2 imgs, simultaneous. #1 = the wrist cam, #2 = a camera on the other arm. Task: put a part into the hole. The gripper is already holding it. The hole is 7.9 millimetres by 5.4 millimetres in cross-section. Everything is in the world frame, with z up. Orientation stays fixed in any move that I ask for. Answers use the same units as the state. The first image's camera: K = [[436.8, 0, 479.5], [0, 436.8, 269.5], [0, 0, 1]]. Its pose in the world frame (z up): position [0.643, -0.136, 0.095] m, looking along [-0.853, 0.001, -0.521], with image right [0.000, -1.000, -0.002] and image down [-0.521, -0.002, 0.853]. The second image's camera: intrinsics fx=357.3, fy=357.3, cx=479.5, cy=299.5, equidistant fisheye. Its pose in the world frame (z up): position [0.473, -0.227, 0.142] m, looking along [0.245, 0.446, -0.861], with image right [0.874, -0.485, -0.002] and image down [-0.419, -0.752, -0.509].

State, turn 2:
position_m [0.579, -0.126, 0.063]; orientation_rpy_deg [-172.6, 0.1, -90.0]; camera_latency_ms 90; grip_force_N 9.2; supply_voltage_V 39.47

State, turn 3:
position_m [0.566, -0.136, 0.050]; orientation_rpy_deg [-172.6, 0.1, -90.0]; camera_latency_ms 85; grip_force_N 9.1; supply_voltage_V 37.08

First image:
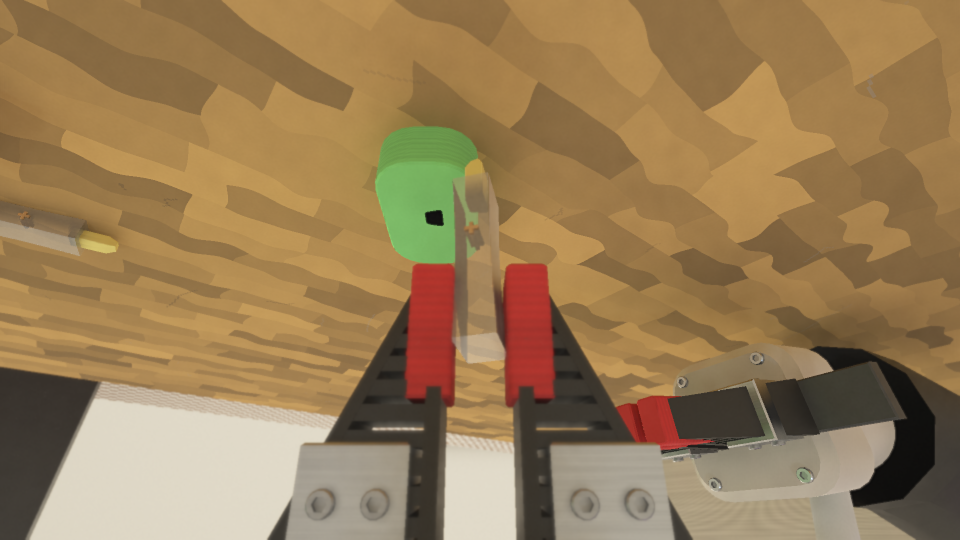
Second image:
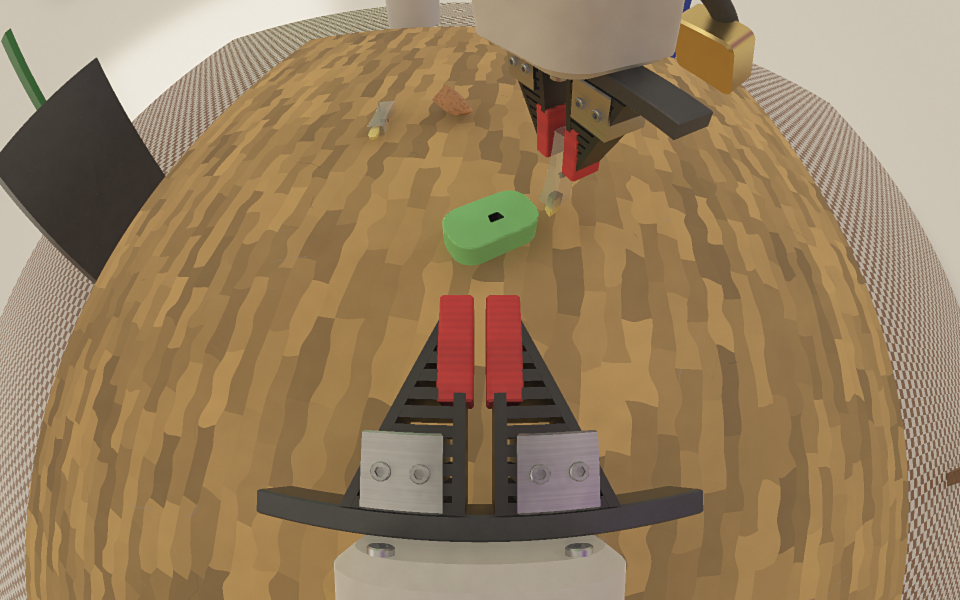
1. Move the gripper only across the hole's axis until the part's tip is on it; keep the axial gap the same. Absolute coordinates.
[0.542, -0.123, 0.050]
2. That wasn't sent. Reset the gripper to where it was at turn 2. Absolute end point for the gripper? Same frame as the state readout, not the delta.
[0.579, -0.126, 0.063]
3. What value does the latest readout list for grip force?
9.1 N
